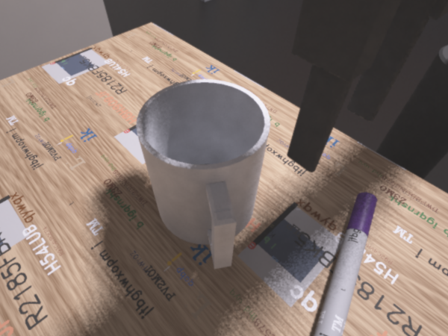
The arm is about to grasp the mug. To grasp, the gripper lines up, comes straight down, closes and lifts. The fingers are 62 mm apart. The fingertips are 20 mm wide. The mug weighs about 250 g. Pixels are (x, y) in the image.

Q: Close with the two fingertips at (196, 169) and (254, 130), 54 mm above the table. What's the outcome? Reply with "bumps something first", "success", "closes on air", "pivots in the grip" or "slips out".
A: success
